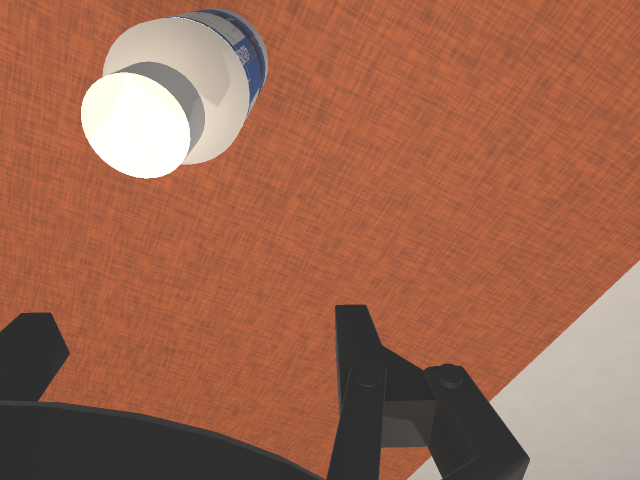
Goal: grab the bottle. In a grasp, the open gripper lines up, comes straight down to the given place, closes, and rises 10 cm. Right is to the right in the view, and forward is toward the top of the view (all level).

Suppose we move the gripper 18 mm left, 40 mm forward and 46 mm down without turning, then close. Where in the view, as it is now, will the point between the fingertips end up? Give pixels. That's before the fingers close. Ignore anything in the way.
(153, 116)

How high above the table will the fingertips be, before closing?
105 mm

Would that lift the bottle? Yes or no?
Yes

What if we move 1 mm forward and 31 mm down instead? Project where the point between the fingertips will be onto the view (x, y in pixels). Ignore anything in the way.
(222, 257)

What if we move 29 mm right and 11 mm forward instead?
(318, 294)
